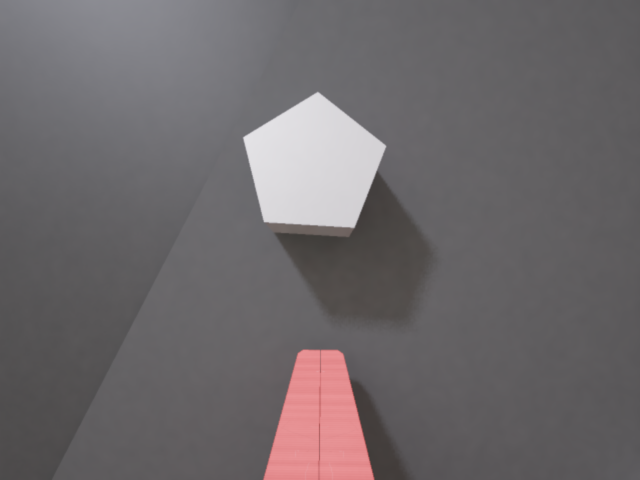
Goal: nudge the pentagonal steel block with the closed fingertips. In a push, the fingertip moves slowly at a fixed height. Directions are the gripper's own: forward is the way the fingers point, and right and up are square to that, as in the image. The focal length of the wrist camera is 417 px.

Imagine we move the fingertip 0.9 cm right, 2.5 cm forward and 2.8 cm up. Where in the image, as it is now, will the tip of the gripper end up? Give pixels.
(353, 220)

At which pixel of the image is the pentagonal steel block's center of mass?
(313, 174)

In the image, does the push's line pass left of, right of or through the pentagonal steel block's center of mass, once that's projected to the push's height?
Right of it

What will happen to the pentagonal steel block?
It slides, and turns counterclockwise by about 10° (seen from above).

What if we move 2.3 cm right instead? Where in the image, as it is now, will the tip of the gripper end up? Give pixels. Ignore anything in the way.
(405, 360)

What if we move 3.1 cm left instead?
(204, 357)

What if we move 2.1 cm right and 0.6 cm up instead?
(402, 345)
